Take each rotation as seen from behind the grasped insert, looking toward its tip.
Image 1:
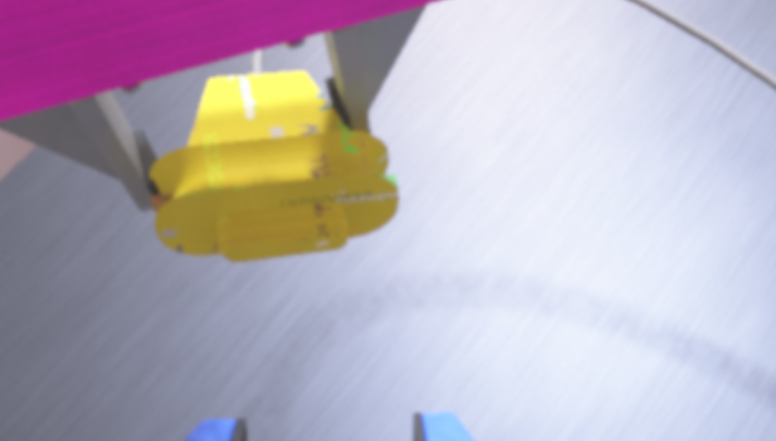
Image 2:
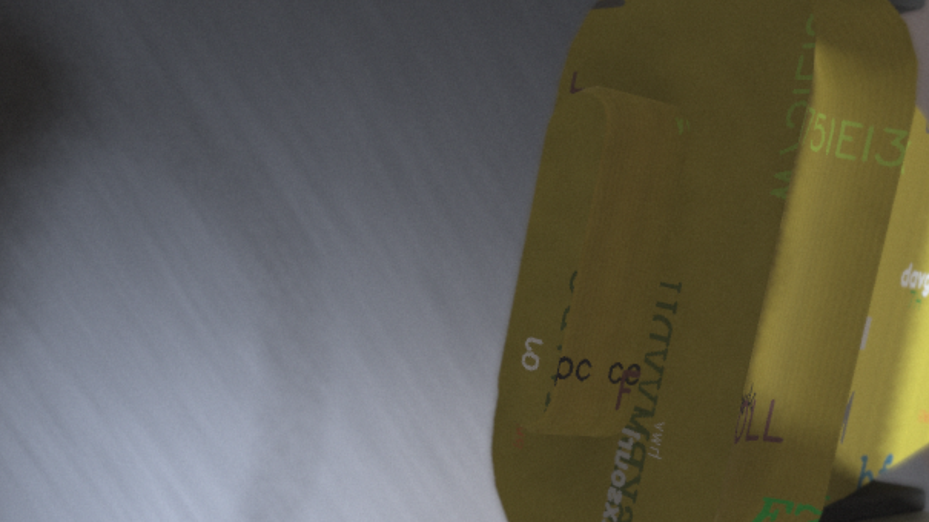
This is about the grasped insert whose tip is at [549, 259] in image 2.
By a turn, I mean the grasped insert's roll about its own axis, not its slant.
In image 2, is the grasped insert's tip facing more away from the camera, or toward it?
toward

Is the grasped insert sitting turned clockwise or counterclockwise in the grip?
counterclockwise
